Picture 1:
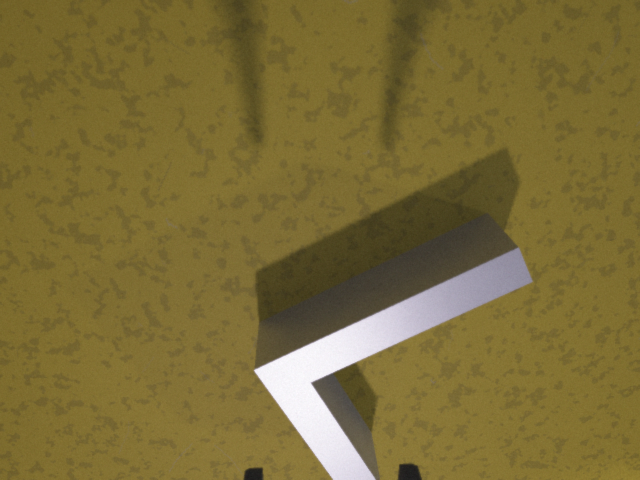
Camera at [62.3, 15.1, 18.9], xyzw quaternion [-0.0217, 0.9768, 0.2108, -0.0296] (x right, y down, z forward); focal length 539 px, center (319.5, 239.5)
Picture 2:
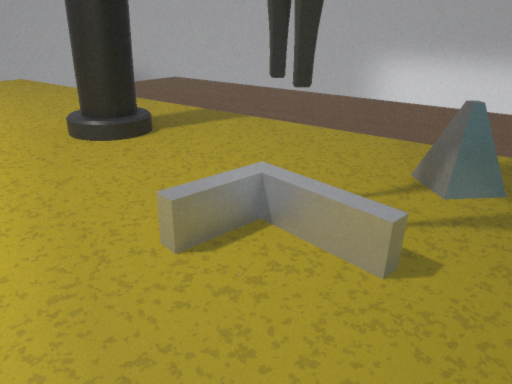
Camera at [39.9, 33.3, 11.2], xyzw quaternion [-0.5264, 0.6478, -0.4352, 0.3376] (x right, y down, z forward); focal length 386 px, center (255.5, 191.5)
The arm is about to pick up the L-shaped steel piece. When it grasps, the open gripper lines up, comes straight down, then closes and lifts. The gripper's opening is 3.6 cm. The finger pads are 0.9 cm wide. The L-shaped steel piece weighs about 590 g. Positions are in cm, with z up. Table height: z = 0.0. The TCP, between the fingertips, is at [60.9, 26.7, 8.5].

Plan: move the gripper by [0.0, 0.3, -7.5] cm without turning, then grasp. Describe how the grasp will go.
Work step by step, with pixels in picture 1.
Open fingertips: [271, 328] and [362, 327]
Their height above the table: 1.0 cm
Way in: a finger hits the L-shaped steel piece at [370, 352].
Answer: A finger hits the L-shaped steel piece on the way in.

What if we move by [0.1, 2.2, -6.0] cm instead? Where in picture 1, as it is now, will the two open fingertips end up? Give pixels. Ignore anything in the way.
[266, 392] and [360, 390]

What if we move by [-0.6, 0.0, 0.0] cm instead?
[286, 477] and [420, 473]

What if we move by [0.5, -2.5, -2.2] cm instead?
[249, 350] and [376, 348]

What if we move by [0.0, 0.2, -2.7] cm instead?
[266, 410] and [380, 407]
